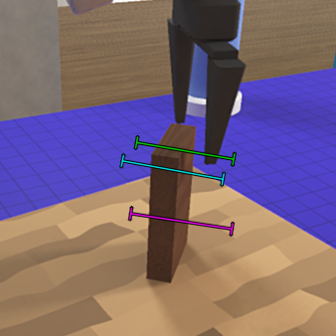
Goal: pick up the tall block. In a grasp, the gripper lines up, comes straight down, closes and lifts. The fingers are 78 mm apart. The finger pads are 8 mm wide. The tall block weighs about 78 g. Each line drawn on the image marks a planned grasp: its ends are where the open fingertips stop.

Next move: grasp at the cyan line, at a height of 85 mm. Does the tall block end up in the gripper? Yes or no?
Yes
